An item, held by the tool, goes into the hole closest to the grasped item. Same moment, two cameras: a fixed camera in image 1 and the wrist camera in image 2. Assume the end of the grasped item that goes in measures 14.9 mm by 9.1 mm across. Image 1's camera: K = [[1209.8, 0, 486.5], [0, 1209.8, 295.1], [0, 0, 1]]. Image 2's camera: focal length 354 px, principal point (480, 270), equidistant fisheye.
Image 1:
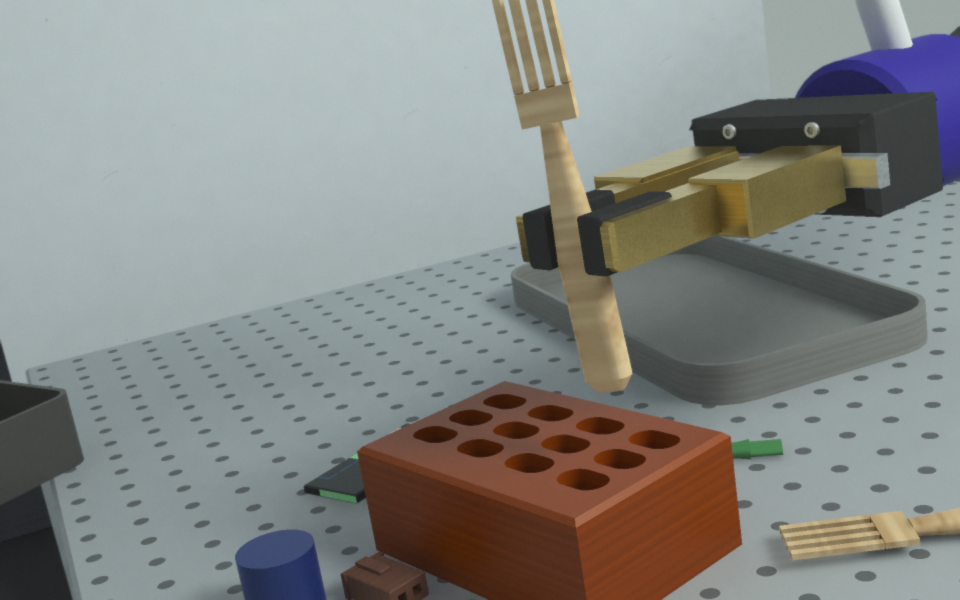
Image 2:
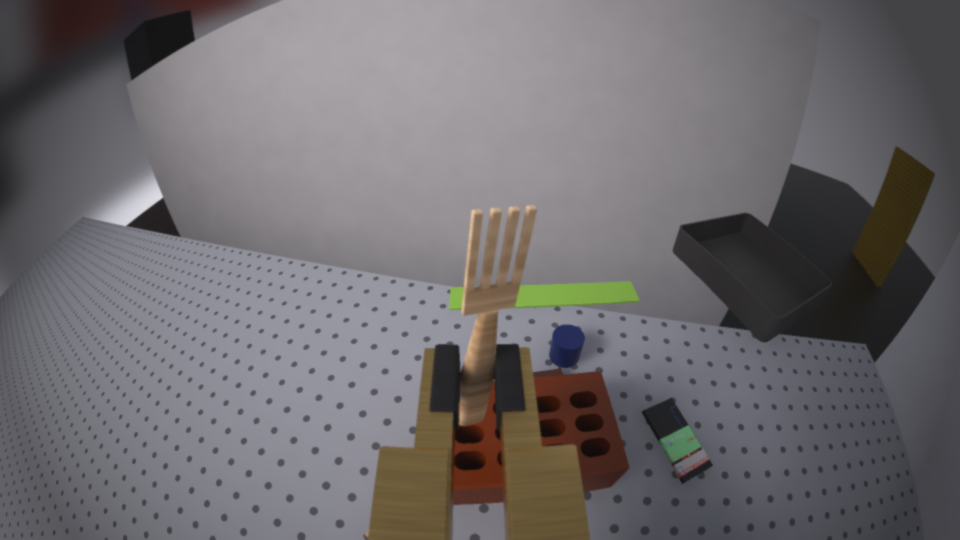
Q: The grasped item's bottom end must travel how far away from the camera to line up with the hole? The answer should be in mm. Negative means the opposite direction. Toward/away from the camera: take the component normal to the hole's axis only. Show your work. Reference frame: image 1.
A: Image 1: leading end at (611, 389), hole at (619, 458)
Image 2: leading end at (469, 420), hole at (468, 434)
Let g be the gap along the axis, d the offset away from image 1's camera, and s the offset to the right in image 1
s ≈ 0.4 mm
In image 1 it looks 20.7 mm out along the axis: 0.91 g + 0.41 d = 20.7
In image 2 it looks 7.4 mm out along the axis: 0.42 g - 0.69 d - 0.59 s = 7.4
Solving: g = 21.8 mm, d = 2.2 mm
=> -2.2

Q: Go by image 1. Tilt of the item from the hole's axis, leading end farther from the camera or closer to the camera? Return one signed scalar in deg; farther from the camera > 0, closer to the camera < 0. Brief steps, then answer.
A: If it were straight, the item would be seen about 69° from end-on
It's seen about 75° from end-on
Its top leans 75 - 69 = 6° farther from the camera, so its leading end points closer to the camera
=> -6

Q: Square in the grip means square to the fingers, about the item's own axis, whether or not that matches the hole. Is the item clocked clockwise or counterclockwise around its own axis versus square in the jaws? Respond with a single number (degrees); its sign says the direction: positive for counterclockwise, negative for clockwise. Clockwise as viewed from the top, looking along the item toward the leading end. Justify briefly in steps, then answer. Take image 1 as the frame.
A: Across its leading end, its midline runs from (598, 390) to (624, 388)
Square in the fingers, that would run from (601, 388) to (621, 389)
So it's rolled about 19° counterclockwise
=> 19

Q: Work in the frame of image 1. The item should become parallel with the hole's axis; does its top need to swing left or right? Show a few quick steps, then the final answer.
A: Leading end at (611, 389)
50 mm back along its center line: (574, 226)
If it were straight, that would be at (589, 226)
The difference has a component of 15.2 px left
At about 3.48 px/mm, that's 15.2 / 3.48 = 4.4 mm
Its top leans asin(4.4 / 50) = 5° that way, so its leading end points right
=> right

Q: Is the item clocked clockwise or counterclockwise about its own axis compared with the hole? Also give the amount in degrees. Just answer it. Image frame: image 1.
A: 17 degrees counterclockwise

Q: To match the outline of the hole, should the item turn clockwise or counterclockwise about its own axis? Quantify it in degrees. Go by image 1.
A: 17 degrees clockwise

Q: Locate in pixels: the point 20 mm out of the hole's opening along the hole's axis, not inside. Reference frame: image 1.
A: (611, 397)

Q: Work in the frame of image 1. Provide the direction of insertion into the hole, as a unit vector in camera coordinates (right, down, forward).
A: [0.15, 0.95, 0.27]

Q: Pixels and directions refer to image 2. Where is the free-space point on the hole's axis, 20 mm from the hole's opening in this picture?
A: (466, 418)

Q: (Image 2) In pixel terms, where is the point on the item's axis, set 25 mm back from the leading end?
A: (473, 395)

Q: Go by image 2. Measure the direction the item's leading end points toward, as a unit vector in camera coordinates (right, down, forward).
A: [-0.10, 0.77, 0.62]

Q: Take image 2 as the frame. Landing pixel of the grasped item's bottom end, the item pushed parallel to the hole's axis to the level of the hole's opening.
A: (471, 437)

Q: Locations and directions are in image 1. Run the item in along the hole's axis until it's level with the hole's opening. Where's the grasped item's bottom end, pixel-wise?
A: (620, 455)

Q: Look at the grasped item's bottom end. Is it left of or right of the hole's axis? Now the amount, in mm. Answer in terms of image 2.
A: 1.1 mm right
